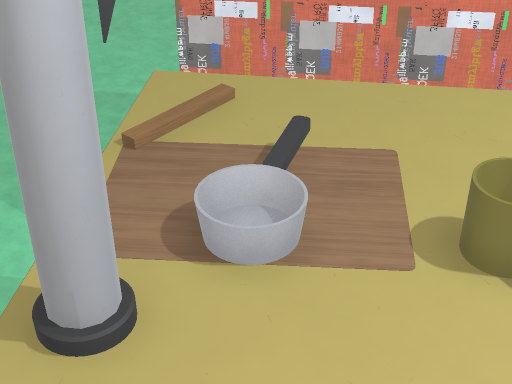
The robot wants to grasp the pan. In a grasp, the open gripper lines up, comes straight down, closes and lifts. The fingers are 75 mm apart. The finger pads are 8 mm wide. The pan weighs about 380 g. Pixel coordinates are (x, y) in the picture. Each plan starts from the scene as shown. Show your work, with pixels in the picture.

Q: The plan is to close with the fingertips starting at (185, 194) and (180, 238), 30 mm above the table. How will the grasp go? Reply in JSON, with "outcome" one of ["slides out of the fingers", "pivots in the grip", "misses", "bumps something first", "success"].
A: Way in: clear.
Between the pads: nothing. They close 8 mm to the side of it.
Answer: {"outcome": "misses"}

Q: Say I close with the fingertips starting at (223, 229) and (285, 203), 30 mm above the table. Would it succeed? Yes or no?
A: Way in: clear.
Between the pads: nothing. They close 16 mm to the side of it.
Answer: No
